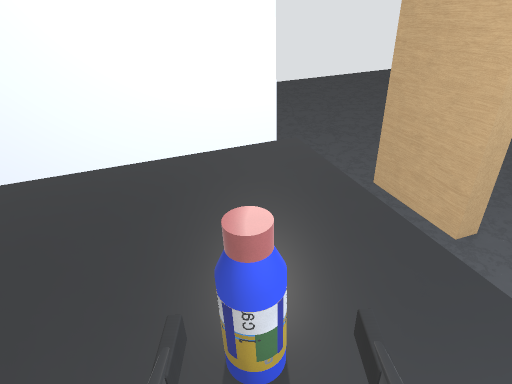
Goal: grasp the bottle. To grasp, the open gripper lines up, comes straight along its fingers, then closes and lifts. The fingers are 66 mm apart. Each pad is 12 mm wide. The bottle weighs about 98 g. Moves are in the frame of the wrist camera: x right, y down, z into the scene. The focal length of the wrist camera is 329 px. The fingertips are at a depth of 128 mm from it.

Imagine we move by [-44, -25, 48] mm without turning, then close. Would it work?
No

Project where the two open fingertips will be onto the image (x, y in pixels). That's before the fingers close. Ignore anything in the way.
[122, 242] and [245, 238]

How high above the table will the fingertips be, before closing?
107 mm
